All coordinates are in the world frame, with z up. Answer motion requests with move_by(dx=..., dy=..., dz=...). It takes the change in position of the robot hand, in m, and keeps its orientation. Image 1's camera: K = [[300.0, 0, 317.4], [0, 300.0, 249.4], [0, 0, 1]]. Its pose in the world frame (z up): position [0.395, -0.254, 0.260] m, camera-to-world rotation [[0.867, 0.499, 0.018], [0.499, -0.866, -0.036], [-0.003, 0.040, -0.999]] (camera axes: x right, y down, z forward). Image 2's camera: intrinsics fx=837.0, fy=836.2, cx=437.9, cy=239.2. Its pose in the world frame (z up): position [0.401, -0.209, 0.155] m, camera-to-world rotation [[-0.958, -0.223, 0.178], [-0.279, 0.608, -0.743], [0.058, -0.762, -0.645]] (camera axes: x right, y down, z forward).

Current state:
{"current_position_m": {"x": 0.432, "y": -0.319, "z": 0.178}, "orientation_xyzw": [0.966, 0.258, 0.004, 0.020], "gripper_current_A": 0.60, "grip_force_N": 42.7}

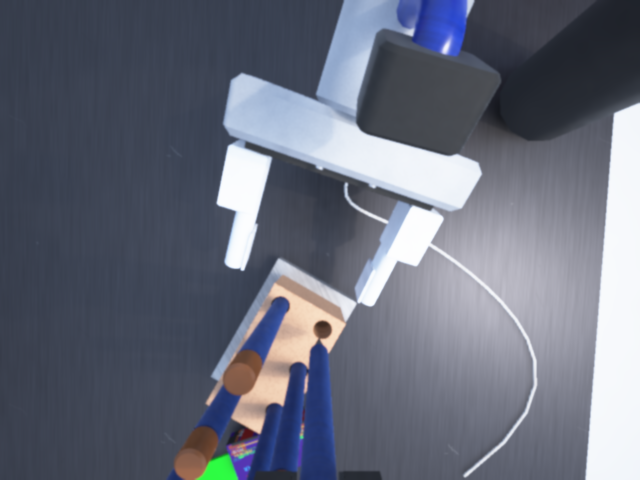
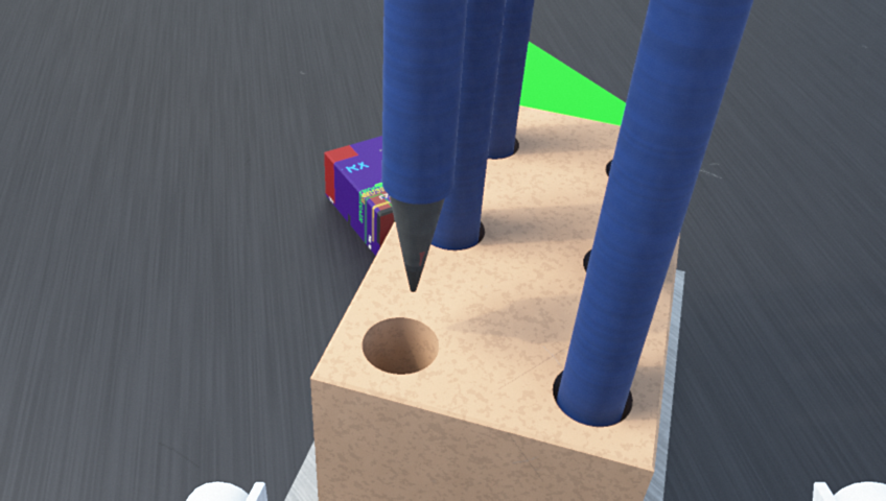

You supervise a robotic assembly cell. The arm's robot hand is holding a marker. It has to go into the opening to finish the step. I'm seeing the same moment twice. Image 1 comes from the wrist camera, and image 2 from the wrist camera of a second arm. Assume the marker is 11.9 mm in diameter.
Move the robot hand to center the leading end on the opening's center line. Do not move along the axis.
move_by(dx=0.001, dy=0.004, dz=0.000)
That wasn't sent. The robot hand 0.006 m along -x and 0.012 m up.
move_by(dx=-0.006, dy=0.000, dz=0.012)
